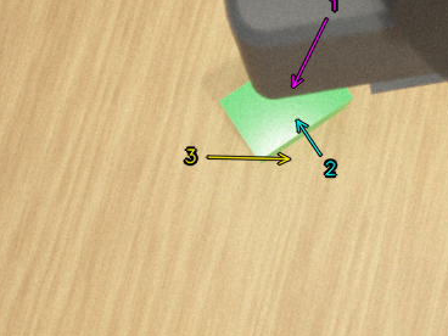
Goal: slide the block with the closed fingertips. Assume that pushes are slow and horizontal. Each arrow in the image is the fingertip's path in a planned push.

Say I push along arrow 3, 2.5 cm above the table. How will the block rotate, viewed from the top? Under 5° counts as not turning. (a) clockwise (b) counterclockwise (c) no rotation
b
